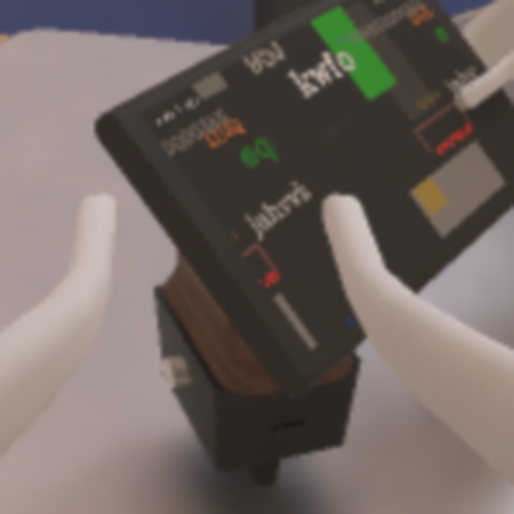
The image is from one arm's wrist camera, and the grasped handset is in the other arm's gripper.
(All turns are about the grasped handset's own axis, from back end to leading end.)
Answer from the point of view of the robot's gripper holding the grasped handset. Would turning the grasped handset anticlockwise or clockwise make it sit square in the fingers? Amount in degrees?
anticlockwise, 18.5°
